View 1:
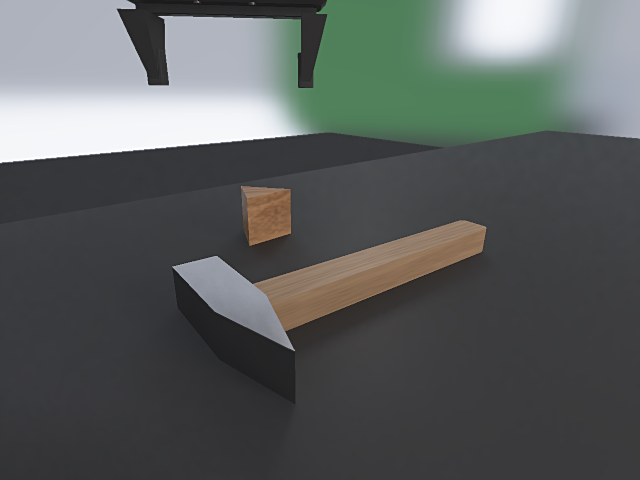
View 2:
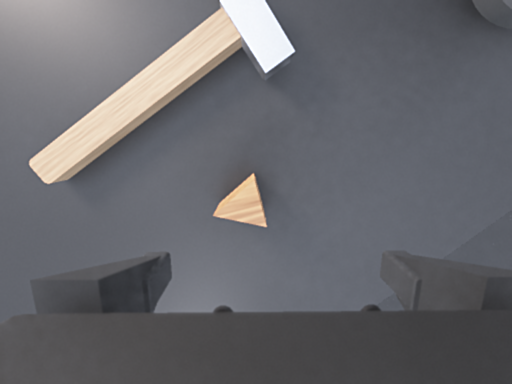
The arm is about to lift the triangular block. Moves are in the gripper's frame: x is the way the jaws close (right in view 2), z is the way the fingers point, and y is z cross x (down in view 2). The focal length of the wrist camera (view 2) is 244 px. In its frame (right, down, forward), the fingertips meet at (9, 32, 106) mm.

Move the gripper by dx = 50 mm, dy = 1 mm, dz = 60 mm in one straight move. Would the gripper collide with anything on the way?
No.

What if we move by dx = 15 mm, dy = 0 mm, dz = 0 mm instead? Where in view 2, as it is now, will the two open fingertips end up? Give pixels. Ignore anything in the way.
(206, 265) and (414, 264)

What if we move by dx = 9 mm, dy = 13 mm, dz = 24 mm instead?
(205, 265) and (372, 264)

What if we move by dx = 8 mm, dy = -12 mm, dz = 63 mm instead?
(213, 202) and (347, 202)

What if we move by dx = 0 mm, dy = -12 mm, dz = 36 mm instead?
(190, 214) and (350, 213)

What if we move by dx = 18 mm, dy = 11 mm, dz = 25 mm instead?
(220, 260) and (387, 259)

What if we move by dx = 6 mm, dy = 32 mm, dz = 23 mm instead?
(199, 297) and (363, 296)

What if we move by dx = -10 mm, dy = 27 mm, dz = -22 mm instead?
(129, 363) and (376, 360)

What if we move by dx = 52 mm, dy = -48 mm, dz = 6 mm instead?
(291, 153) and (505, 153)
